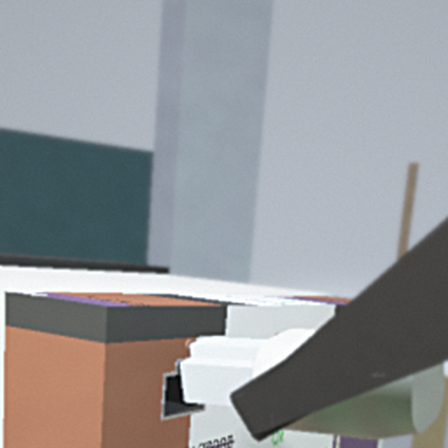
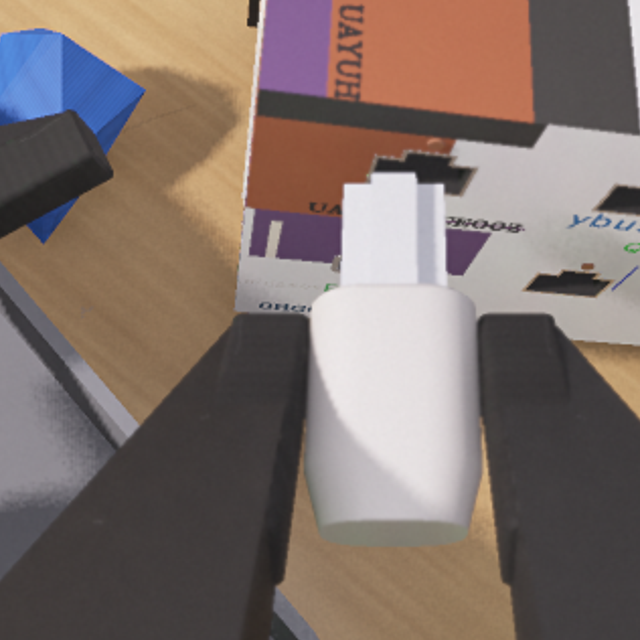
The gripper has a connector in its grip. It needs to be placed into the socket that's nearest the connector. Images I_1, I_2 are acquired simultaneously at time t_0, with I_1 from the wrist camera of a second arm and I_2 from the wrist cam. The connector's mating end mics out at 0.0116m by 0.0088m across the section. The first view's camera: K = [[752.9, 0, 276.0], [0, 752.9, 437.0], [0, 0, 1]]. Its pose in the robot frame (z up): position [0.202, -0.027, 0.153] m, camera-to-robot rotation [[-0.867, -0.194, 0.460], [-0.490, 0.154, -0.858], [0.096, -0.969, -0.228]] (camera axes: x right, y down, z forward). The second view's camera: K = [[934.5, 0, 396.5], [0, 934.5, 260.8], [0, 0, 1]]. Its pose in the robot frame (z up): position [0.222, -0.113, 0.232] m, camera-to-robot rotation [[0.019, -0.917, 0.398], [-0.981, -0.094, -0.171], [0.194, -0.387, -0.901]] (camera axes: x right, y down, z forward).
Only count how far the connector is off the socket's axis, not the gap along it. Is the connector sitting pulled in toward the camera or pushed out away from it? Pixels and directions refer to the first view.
Pulled in toward the camera, 5 mm.

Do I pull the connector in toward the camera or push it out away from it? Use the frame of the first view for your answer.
Push it out away from the camera, 5 mm.

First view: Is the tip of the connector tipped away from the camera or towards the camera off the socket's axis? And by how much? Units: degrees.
1 deg away

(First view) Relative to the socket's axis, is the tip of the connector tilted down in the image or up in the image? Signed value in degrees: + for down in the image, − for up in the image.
6

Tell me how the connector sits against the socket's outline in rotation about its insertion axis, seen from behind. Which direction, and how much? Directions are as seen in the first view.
Counterclockwise, 11 degrees
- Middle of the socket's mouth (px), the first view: (185,393)
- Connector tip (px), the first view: (201,372)
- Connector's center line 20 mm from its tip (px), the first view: (307,379)
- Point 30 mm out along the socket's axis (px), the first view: (336,424)
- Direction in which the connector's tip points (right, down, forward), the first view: [-0.87, -0.10, 0.48]
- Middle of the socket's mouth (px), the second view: (420,176)
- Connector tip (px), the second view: (393,198)
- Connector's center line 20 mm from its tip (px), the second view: (393,351)
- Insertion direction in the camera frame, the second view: [0.02, -0.92, 0.40]
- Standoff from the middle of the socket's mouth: 6 mm
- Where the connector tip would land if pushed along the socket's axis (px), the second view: (394,153)
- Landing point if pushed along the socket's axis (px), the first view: (172,367)

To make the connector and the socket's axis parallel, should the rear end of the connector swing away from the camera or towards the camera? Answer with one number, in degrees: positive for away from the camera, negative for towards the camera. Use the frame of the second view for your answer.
6

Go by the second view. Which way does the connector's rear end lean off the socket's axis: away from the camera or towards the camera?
Towards
